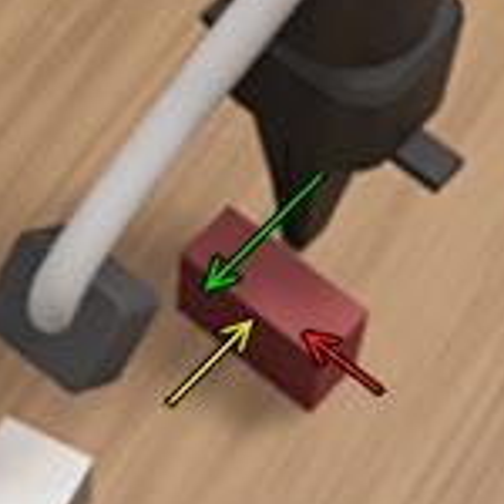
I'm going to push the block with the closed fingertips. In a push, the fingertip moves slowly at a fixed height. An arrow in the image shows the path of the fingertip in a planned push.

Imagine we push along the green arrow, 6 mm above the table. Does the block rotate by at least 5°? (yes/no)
yes
